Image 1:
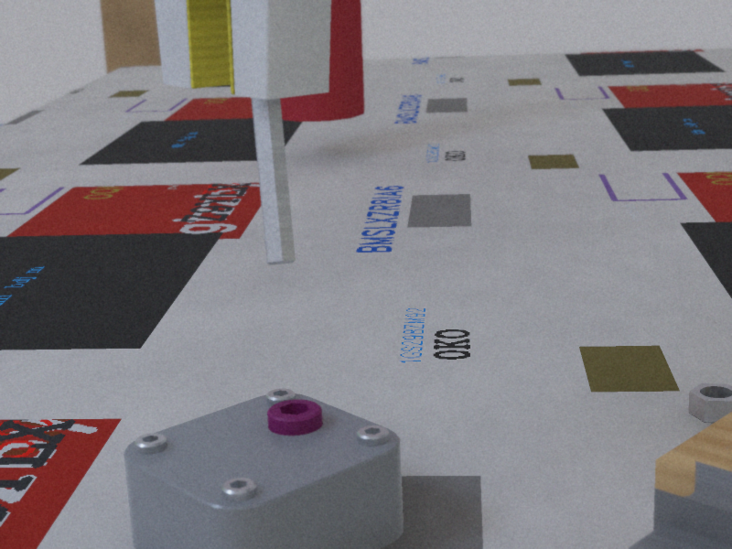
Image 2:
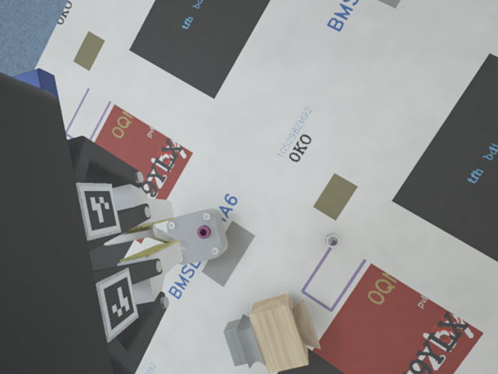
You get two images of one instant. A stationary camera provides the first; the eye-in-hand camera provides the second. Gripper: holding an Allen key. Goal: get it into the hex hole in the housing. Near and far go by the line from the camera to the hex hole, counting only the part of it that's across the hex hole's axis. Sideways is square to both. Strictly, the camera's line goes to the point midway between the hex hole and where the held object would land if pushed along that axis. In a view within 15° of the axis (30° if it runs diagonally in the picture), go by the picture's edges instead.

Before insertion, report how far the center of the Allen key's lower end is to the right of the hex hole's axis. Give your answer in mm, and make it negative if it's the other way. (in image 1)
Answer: -1
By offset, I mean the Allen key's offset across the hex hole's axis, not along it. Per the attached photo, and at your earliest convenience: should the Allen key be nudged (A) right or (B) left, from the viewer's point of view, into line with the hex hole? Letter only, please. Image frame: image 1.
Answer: A
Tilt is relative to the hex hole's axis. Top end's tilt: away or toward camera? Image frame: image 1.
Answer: away
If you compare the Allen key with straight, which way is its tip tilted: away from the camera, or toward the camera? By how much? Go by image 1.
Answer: Toward the camera, 18.7 degrees
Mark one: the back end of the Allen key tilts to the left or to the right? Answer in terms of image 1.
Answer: left
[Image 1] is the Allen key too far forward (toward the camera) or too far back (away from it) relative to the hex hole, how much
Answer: too far forward, 5 mm
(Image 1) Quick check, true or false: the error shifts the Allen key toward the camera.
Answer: True
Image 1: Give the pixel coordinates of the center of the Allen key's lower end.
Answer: [281, 263]
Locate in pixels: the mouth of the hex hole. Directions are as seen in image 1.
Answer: [294, 408]
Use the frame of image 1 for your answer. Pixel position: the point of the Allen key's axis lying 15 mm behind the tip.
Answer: [272, 175]
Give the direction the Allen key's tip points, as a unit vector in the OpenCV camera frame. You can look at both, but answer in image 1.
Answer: [0.10, 0.99, -0.04]
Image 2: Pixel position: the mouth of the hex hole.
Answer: [203, 232]
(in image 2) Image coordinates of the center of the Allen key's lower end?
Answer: [185, 245]
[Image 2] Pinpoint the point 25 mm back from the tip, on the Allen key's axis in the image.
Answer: [172, 240]
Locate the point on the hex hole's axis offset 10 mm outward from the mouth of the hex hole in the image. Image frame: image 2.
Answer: [198, 234]
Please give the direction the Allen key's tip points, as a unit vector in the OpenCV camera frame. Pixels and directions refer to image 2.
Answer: [0.08, 0.31, 0.95]
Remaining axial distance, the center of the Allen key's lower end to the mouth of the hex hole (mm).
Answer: 28 mm
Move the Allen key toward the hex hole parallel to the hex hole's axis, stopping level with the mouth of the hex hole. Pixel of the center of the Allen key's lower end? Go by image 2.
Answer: [200, 237]
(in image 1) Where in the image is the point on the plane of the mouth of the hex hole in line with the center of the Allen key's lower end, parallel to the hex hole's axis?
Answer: [290, 419]
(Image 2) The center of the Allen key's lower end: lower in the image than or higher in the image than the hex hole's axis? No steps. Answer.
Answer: lower
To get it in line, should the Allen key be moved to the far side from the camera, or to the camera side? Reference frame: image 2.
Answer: To the camera side, 4 mm.
